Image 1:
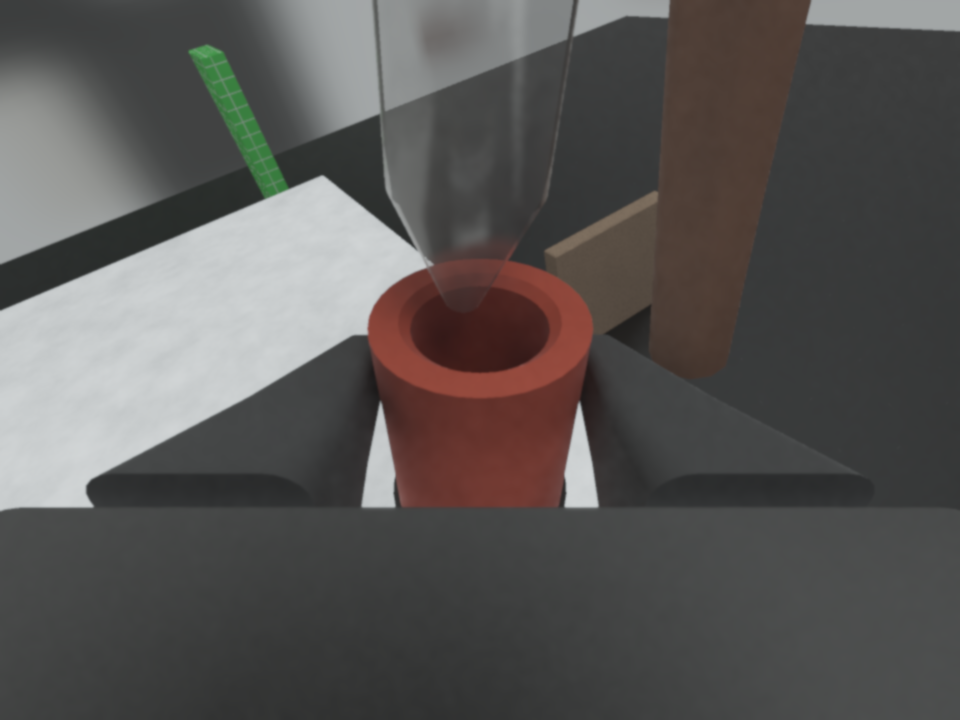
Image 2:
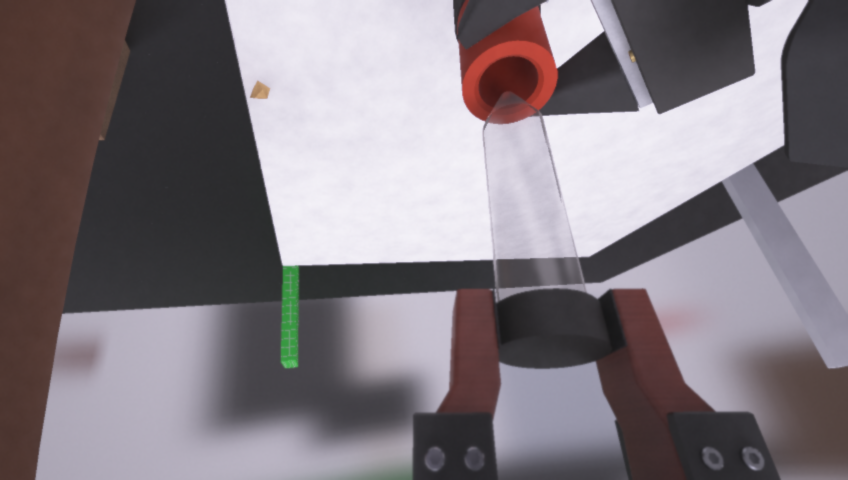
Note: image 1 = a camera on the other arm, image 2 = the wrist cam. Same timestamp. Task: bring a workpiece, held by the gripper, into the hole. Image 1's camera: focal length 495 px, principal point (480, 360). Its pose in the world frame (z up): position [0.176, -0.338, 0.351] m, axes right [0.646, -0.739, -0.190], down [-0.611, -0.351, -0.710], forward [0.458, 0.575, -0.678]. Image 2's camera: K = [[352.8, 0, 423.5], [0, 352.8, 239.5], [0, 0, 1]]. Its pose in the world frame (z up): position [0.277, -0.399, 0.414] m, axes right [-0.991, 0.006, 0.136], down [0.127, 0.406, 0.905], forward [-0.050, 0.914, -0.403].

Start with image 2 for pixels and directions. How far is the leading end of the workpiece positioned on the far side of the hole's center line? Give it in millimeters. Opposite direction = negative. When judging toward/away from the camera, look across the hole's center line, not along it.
4.1

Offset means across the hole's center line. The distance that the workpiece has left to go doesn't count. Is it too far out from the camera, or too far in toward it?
Too far out from the camera, 4.1 mm.

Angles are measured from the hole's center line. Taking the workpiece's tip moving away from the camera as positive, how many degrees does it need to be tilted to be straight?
-4°

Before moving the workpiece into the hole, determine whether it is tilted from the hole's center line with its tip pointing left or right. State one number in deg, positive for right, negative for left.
0
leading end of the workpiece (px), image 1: (462, 301)
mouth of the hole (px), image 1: (479, 316)
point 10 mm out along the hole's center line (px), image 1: (479, 270)
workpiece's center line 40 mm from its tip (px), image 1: (472, 59)
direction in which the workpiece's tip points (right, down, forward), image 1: [-0.06, 0.73, 0.69]
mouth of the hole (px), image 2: (508, 87)
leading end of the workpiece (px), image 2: (507, 97)
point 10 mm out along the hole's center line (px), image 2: (511, 101)
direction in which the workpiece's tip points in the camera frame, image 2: [0.03, -0.82, 0.57]
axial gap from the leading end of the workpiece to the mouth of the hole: 1.4 mm
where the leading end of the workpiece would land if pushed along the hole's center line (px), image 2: (507, 95)
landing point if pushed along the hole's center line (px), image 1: (462, 308)

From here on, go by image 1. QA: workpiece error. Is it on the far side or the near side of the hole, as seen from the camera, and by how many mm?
Far side, 2.8 mm

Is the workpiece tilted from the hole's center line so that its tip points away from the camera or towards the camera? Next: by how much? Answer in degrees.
away, 1°
